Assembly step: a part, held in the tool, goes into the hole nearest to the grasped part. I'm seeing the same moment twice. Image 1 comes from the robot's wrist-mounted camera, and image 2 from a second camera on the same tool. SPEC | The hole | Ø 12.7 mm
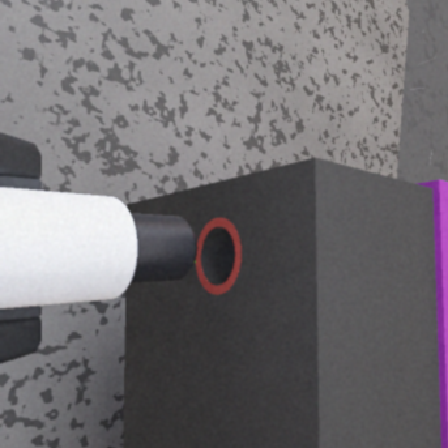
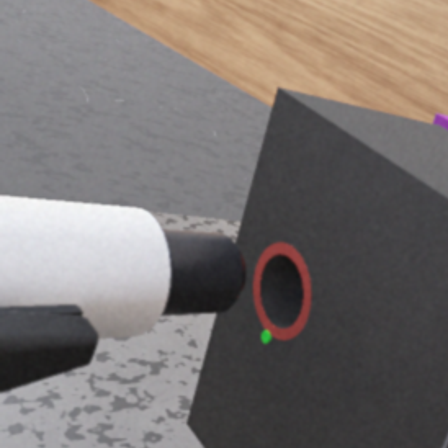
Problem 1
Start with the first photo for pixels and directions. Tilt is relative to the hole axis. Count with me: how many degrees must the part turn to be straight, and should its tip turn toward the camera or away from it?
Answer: 4 degrees, toward the camera.
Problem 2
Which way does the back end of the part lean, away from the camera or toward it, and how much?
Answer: Toward the camera, 4 degrees.
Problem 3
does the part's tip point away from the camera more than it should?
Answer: yes
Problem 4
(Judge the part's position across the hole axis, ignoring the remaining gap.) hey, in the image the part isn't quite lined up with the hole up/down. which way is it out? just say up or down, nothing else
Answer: up
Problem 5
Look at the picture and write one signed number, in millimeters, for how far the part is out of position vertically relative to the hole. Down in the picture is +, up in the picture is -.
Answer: -1 mm
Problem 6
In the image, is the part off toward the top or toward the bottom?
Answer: Top
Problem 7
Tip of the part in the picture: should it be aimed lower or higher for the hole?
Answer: lower
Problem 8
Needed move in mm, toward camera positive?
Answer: -3 mm
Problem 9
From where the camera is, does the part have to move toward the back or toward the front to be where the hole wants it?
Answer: back
